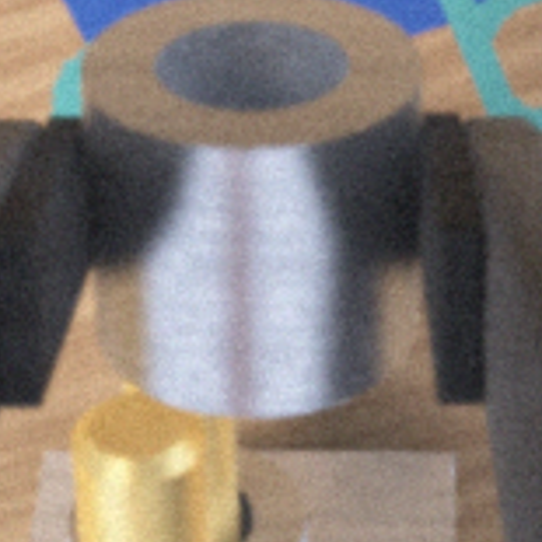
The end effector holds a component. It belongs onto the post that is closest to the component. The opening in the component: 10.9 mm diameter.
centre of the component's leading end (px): (256, 325)
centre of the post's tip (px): (137, 425)
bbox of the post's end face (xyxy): [87, 392, 187, 459]
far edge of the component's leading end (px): (248, 241)
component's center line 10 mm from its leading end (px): (254, 181)
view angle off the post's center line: 48°
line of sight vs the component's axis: 56°
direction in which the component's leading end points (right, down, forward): [0.00, 0.85, 0.53]
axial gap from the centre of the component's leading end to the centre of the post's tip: 9 mm
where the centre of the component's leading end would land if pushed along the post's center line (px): (260, 438)
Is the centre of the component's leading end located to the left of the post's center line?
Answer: no
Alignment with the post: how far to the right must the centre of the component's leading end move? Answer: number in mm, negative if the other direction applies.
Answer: -8
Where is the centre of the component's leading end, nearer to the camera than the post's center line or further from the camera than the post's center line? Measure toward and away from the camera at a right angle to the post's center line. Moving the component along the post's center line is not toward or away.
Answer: nearer
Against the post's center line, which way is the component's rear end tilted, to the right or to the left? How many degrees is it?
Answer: right, 1°
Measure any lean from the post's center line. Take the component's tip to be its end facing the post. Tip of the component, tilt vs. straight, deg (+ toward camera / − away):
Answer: 6°
